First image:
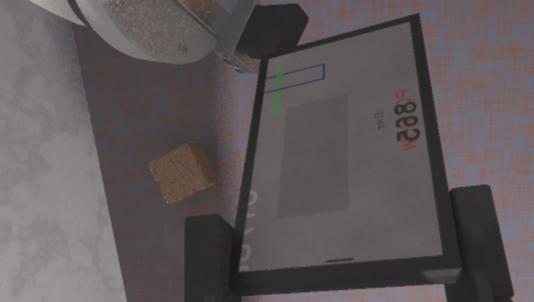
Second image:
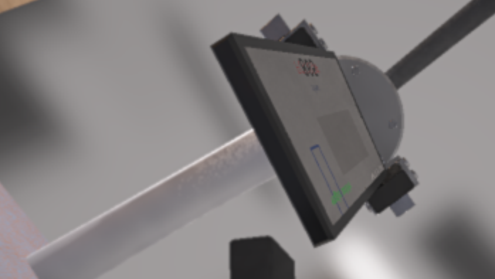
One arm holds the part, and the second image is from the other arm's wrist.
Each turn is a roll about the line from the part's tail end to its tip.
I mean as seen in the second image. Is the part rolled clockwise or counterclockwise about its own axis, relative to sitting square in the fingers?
Clockwise

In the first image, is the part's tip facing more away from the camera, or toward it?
Away

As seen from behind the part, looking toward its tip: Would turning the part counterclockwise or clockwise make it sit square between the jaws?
Clockwise

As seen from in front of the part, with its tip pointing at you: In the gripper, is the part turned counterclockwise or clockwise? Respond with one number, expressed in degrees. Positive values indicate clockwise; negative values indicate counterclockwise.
11
